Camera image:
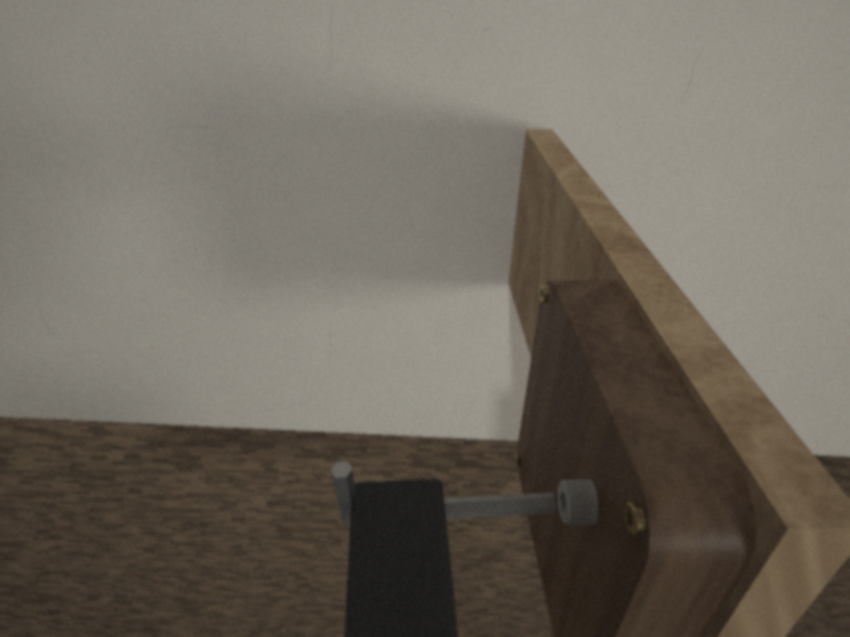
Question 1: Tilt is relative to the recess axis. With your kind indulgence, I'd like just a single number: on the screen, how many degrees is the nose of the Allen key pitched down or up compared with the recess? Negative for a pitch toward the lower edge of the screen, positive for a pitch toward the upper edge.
+2°
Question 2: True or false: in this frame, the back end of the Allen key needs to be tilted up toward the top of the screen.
True
